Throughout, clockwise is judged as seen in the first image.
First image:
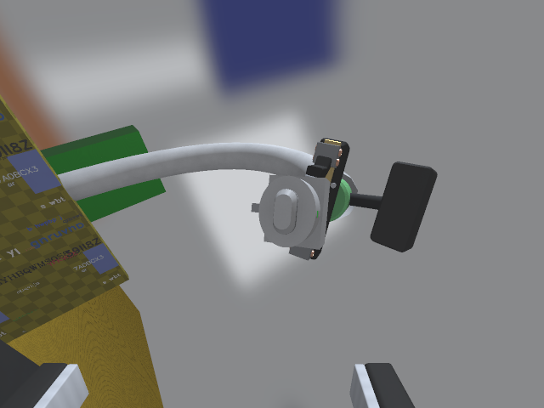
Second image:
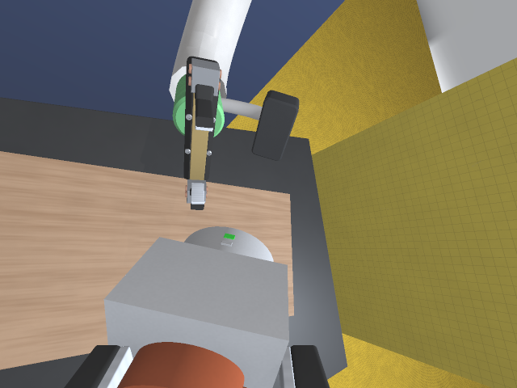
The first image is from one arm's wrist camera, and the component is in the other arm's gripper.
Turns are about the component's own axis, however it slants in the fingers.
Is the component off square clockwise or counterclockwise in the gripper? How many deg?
counterclockwise, 11 degrees
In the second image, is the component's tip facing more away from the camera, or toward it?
away
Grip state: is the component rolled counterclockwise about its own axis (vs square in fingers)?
yes
